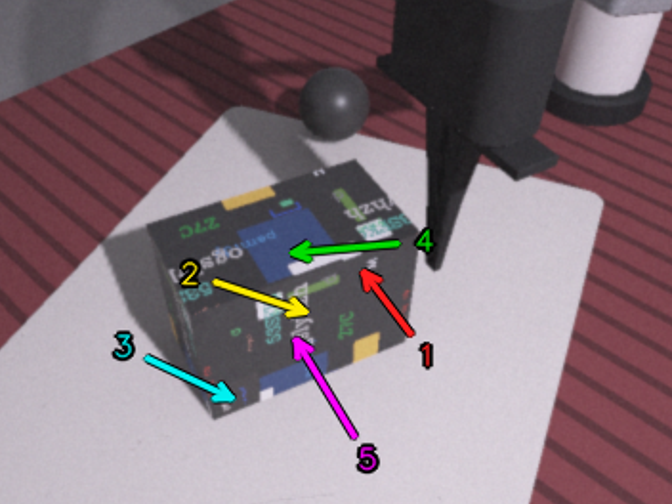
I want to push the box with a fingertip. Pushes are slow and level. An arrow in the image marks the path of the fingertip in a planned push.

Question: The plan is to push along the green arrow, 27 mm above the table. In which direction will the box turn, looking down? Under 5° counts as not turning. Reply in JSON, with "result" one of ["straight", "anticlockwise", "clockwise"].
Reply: {"result": "anticlockwise"}
